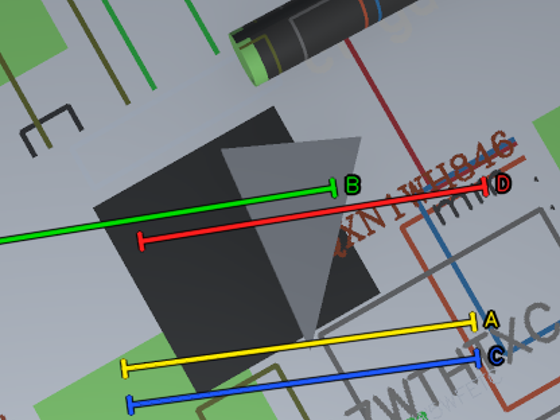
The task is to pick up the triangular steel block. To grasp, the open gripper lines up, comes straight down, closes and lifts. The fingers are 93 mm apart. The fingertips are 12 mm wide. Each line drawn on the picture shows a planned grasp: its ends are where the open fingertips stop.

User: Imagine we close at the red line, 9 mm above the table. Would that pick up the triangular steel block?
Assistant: Yes.
